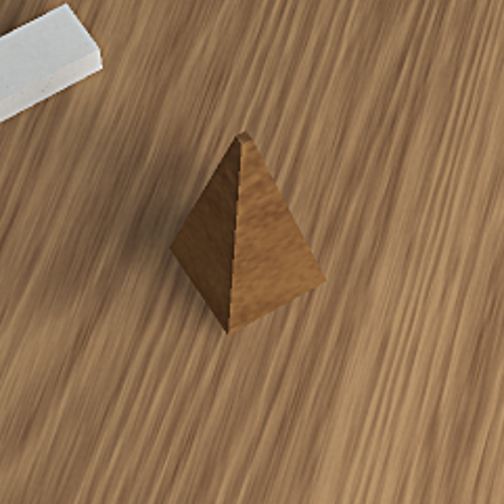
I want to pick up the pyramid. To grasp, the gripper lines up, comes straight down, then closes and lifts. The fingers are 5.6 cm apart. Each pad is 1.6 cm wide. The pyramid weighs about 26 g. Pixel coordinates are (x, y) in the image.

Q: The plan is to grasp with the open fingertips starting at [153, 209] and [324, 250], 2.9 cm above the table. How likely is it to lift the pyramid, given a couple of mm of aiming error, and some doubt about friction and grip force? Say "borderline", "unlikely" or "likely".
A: likely
